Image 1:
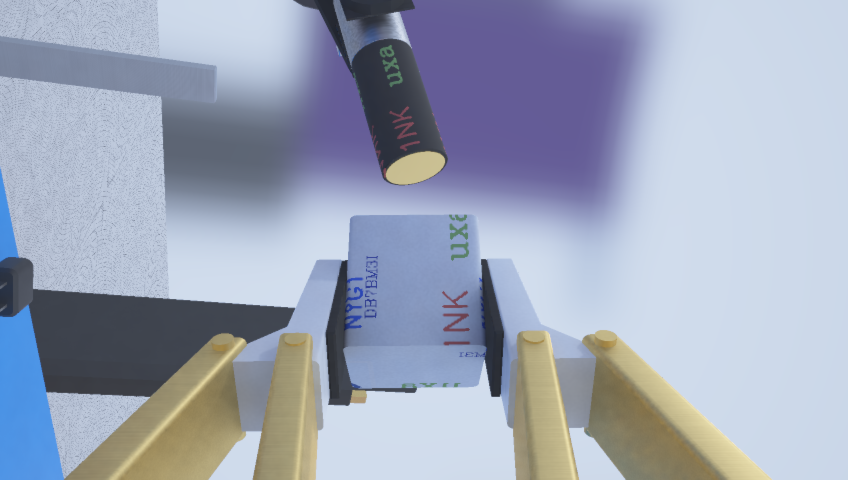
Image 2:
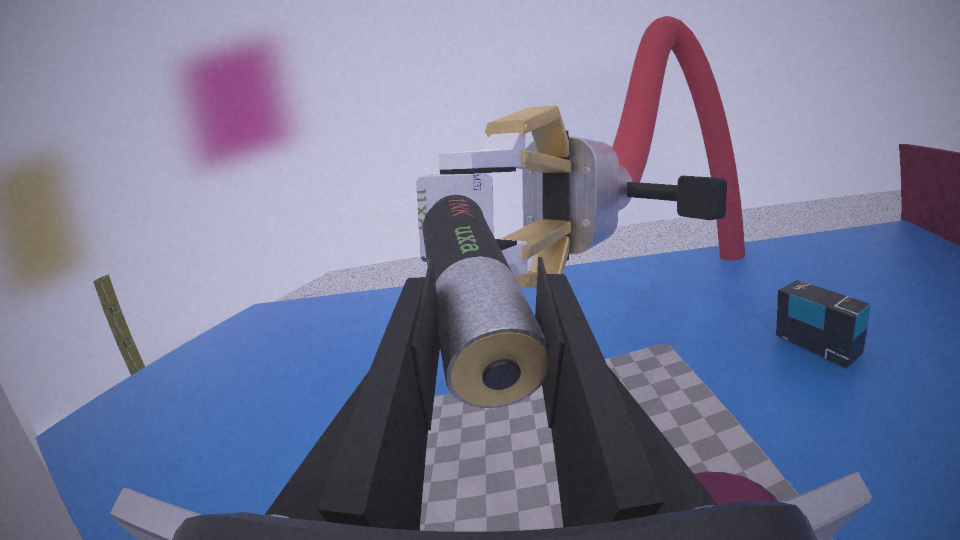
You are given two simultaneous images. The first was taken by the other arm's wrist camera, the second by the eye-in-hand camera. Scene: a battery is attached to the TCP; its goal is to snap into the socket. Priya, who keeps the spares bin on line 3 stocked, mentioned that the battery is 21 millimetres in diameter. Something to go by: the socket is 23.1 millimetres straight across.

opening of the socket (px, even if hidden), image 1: x=407, y=243
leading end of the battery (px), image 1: x=415, y=168
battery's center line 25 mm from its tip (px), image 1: x=395, y=102
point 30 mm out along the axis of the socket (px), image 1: x=407, y=160
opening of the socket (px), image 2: x=455, y=223
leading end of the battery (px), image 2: x=453, y=227
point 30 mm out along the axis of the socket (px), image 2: x=453, y=236
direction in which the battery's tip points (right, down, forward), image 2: [-0.18, -0.48, 0.86]
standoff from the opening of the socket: 26.8 mm
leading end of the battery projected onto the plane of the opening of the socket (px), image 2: x=455, y=217
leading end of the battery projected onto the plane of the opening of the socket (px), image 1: x=416, y=243
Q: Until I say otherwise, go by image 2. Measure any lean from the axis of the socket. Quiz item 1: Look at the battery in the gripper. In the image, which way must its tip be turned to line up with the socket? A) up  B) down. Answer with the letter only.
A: B
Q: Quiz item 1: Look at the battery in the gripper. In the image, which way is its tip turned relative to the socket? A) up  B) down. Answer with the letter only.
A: A
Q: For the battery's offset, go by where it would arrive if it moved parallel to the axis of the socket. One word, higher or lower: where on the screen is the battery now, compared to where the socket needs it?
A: higher
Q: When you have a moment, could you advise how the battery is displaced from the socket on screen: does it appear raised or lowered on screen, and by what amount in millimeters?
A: Raised, 2.5 mm
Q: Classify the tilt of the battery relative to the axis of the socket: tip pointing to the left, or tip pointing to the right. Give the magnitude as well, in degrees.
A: left, 9 degrees
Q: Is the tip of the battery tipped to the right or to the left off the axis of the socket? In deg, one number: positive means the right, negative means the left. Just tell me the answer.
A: -9
